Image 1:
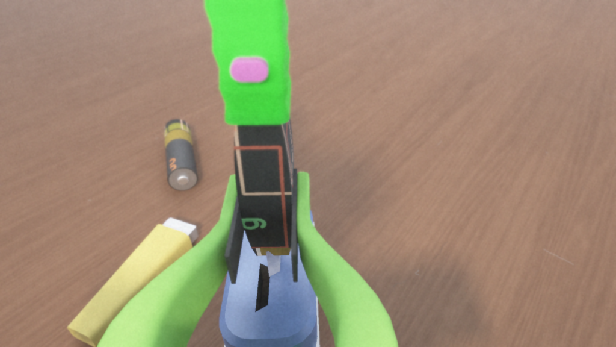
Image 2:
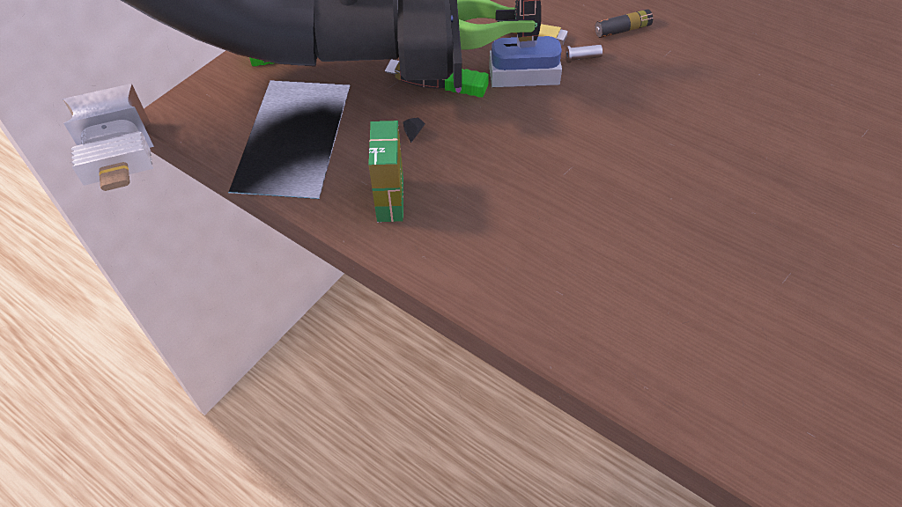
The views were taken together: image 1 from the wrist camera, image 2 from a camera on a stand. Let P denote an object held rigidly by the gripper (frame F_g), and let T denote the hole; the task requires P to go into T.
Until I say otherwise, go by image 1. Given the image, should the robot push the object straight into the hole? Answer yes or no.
No. Swing the object's top 3° to the far side, pivoting on its bottom. Shift the object 5 mm left and 10 mm to the near side. Then push it straight in.
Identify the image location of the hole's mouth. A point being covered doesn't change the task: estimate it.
(263, 285)
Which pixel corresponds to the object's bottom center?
(276, 255)
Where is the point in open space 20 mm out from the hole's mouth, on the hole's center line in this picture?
(255, 236)
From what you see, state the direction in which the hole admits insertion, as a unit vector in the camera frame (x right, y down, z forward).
[0.03, 0.79, 0.61]
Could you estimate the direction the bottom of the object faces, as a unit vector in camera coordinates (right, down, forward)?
[0.01, 0.76, 0.65]
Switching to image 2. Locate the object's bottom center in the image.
(527, 46)
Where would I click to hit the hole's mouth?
(513, 44)
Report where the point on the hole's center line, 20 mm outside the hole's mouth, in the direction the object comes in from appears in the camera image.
(515, 23)
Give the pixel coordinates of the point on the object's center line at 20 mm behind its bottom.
(527, 25)
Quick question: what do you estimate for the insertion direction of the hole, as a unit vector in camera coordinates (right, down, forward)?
[0.01, 0.59, 0.80]
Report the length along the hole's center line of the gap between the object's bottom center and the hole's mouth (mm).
1
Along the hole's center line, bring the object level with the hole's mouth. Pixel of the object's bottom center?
(527, 46)
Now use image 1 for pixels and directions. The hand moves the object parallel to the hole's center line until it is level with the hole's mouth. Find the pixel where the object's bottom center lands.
(276, 256)
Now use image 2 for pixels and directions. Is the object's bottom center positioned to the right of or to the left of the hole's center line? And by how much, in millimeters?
11 mm right
